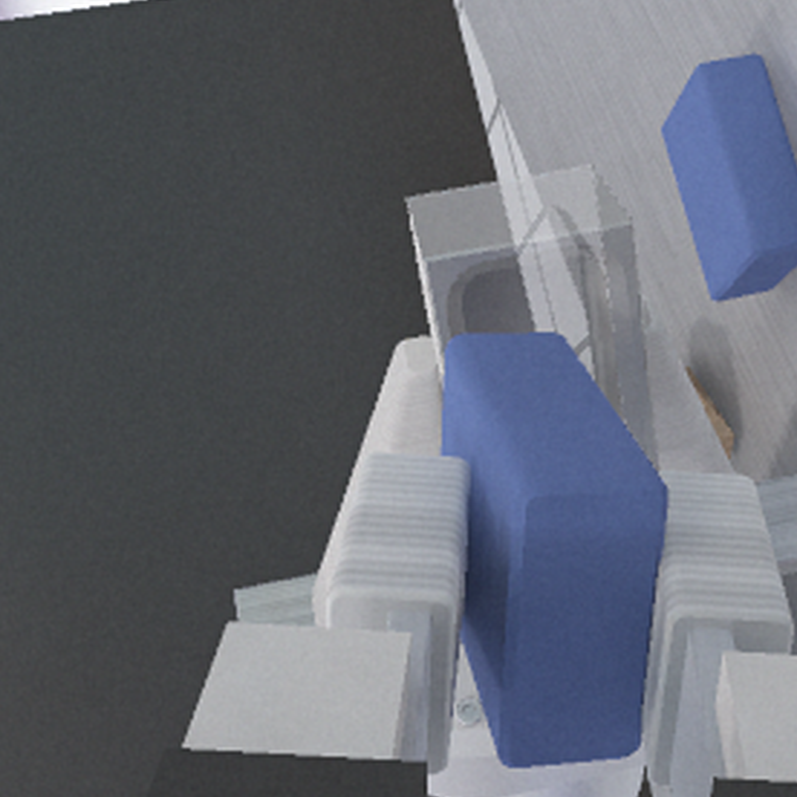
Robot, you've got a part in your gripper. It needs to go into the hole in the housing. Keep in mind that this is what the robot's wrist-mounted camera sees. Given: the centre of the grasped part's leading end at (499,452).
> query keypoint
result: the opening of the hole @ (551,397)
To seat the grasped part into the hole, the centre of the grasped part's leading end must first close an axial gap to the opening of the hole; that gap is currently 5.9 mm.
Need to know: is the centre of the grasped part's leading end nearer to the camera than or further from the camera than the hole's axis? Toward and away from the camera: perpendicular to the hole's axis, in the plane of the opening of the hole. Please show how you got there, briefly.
Leading end at (499,452), hole at (551,397)
Gap along the axis ≈ 5.9 mm
Pushed straight in, it lands at (492,429)
Its miss has a component of 10.7 px further from the camera
Scale that way ≈ 7.44 px/mm
Offset = 10.7 / 7.44 = 1.4 mm
Final answer: further

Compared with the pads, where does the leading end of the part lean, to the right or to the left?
left

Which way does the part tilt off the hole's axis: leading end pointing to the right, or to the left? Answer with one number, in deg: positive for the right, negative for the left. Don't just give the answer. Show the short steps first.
Leading end at (499,452)
30 mm back along its center line: (560,583)
If it were straight, that would be at (542,594)
The difference has a component of 20.6 px to the right
At about 10.41 px/mm, that's 20.6 / 10.41 = 2.0 mm
Its rear end leans asin(2.0 / 30) = 4° that way, so its leading end points to the left
Final answer: -4

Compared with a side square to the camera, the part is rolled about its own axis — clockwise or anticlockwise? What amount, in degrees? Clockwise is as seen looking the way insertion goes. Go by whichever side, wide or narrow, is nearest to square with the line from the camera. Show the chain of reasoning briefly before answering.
Across its leading end, its midline runs from (447,454) to (551,450)
Square to the camera, that would run from (451,474) to (548,429)
So it's rolled about 25° clockwise
Final answer: clockwise, 25°

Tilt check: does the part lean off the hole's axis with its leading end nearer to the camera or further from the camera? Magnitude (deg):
further, 1°

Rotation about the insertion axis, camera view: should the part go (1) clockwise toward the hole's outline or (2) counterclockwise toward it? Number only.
2

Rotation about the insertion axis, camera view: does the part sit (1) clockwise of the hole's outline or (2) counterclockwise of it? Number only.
1
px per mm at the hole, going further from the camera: 7.5
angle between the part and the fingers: 13°
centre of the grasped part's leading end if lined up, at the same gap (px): (560,418)
